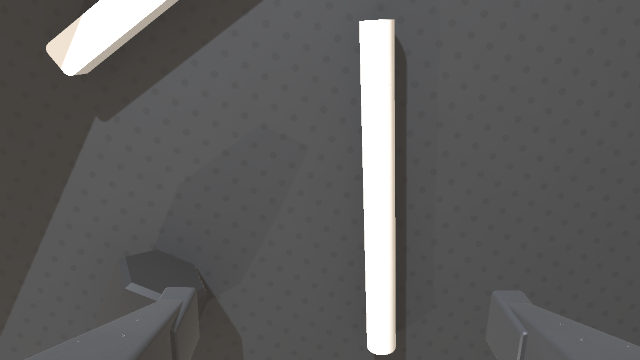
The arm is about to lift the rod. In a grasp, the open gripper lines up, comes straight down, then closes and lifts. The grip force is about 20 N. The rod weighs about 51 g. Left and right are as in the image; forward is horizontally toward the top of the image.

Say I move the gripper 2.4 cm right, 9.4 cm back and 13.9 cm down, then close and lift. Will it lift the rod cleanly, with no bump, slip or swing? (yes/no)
yes

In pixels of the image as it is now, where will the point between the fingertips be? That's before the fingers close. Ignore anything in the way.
[365, 322]

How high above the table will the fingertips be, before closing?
0.6 cm

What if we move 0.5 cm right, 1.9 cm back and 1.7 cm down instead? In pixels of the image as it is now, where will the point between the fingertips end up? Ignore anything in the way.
[353, 335]

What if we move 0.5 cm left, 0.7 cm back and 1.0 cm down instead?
[327, 314]

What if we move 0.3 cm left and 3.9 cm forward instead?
[335, 196]

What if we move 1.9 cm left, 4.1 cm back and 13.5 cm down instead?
[300, 251]

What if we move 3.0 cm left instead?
[249, 314]
